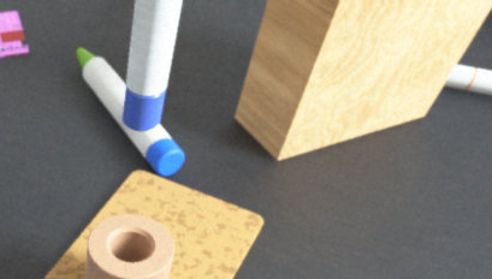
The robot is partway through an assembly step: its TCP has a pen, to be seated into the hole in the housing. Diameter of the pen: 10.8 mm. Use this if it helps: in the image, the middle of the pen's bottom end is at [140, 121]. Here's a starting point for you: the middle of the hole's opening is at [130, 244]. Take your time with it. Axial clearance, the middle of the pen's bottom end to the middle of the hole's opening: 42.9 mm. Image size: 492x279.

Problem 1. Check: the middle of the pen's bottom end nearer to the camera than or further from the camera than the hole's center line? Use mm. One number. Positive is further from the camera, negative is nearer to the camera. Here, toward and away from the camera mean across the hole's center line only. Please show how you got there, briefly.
Leading end at [140, 121], hole at [130, 244]
Gap along the axis ≈ 42.9 mm
Pushed straight in, it lands at [128, 225]
Its miss has a component of 18.7 px further from the camera
Scale that way ≈ 2.1 px/mm
Offset = 18.7 / 2.1 = 8.9 mm
=> +8.9
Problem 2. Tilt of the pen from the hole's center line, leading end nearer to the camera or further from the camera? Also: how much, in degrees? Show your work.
If it were straight, the pen would be seen about 55° from end-on
It's seen about 54° from end-on
Its tail end leans 55 - 54 = 1° nearer to the camera, so its leading end points further from the camera
=> Further, 1°
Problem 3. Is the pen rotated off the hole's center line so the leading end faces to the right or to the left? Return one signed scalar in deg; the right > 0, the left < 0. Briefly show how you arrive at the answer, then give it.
Leading end at [140, 121]
30 mm back along its center line: [155, 18]
If it were straight, that would be at [153, 17]
The difference has a component of 2.8 px to the right
At about 4.14 px/mm, that's 2.8 / 4.14 = 0.7 mm
Its tail end leans asin(0.7 / 30) = 1° that way, so its leading end points to the left
=> -1
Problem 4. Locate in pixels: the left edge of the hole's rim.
[109, 241]
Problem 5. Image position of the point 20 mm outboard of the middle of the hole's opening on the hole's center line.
[136, 201]
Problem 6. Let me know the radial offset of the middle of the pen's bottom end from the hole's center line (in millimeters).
9.1 mm
